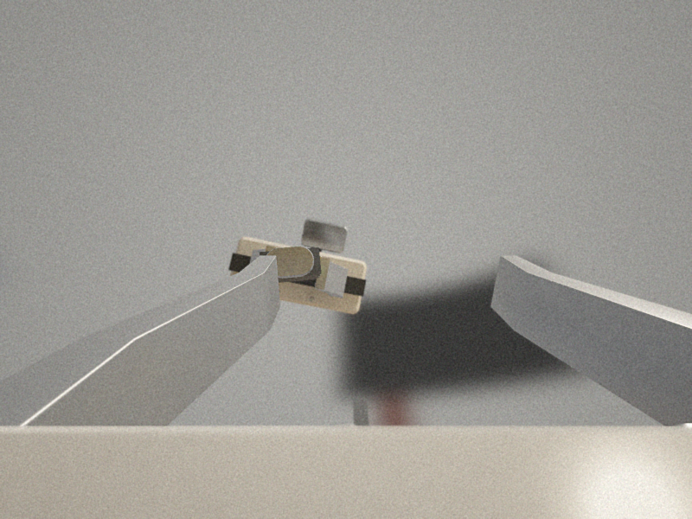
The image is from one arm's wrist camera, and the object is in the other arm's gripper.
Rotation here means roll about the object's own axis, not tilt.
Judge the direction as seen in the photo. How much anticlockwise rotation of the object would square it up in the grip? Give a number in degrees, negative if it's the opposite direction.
-17

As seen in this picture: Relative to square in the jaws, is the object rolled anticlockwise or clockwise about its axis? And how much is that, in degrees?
Anticlockwise, 17°
